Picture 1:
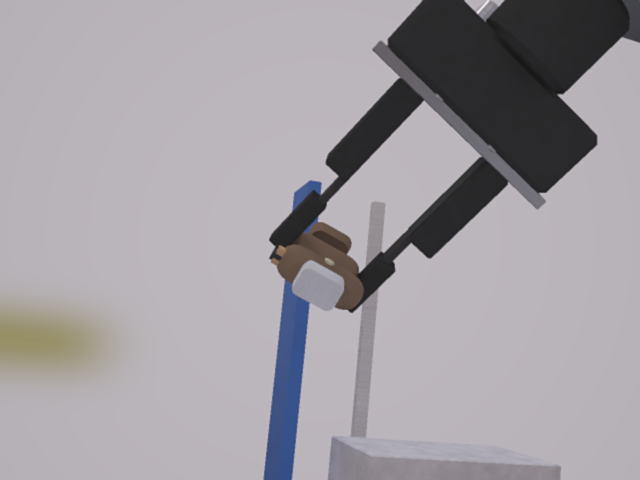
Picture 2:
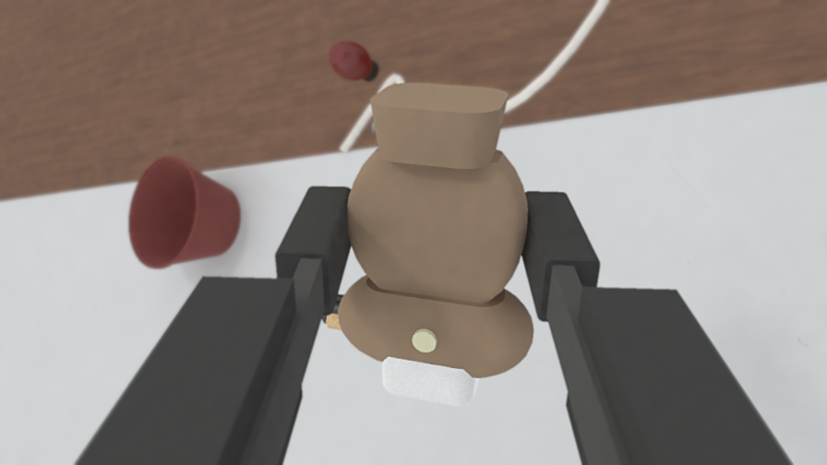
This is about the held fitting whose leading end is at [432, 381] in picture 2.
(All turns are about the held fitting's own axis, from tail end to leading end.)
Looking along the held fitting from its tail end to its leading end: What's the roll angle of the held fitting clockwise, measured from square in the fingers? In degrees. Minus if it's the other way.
13
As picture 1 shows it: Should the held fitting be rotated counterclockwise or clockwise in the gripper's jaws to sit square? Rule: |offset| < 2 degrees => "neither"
clockwise
